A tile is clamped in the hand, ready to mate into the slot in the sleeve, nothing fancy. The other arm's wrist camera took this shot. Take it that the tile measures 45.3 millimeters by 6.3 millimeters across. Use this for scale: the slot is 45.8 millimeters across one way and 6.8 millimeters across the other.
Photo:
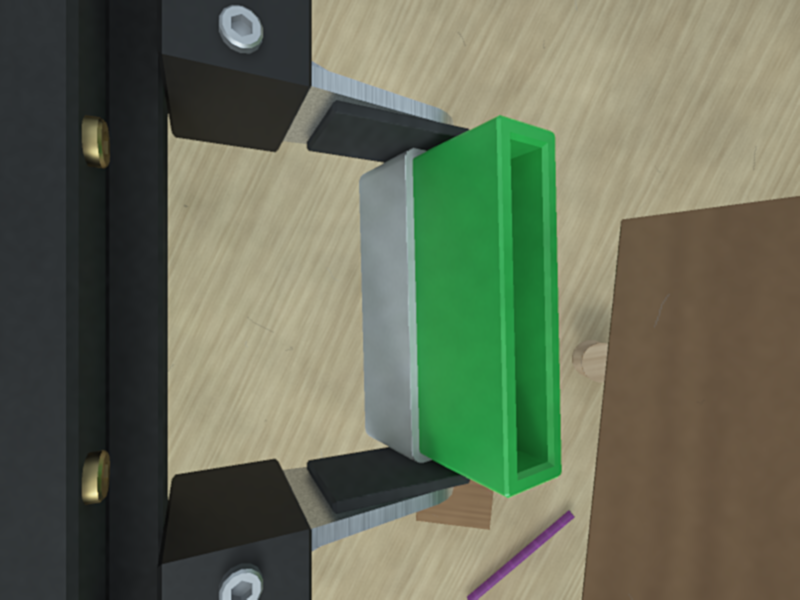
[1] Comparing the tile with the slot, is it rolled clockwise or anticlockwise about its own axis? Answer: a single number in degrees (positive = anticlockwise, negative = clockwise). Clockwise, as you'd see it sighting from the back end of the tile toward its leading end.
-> -20.8

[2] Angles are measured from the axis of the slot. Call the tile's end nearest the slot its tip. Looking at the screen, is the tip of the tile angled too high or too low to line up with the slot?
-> Too low

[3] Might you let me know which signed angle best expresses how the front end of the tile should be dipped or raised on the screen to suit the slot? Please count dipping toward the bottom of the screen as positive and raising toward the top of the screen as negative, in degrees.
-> -2.1°

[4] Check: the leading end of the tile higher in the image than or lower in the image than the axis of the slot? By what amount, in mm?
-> 12.1 mm lower

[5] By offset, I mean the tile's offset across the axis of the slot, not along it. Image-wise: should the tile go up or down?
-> Up

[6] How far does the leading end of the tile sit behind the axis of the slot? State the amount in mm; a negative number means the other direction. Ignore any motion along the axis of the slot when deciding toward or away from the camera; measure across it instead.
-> -0.5

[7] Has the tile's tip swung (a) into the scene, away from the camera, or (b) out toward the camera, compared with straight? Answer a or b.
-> b

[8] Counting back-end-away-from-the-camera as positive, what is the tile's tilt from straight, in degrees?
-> 12.2 degrees

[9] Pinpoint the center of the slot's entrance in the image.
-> (533, 306)

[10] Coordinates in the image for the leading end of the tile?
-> (609, 413)

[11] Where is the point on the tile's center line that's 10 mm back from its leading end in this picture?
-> (721, 431)

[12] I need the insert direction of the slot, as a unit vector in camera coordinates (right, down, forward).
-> [-0.55, 0.00, 0.83]

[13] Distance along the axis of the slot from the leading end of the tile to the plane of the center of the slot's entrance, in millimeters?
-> 12.2 mm

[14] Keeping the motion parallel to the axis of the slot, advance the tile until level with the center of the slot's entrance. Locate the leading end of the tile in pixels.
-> (522, 393)
